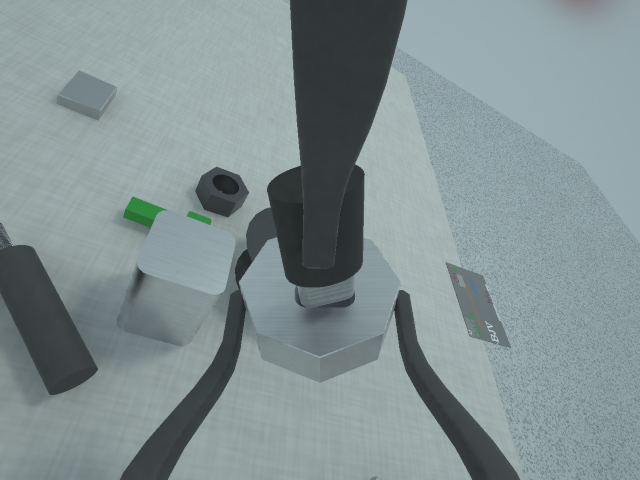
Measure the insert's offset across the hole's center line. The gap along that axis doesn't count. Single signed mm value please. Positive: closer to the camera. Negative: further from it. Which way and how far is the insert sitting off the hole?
3
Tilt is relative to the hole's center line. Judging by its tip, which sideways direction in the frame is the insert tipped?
Right
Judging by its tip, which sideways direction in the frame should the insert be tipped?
Left
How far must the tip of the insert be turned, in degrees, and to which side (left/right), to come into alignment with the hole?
4 degrees, left
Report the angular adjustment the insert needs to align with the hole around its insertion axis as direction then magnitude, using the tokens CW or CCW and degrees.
CW 14
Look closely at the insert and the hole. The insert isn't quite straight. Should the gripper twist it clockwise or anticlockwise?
clockwise
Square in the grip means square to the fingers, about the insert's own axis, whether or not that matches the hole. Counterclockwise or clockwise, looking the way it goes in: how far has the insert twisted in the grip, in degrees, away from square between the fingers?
counterclockwise, 13 degrees
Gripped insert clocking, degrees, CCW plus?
+13°
